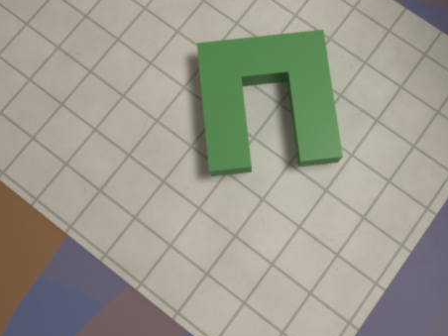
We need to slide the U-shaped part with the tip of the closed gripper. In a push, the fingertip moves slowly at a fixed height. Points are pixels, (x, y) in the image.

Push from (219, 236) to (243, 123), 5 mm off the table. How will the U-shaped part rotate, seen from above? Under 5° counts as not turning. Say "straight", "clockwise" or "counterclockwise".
clockwise
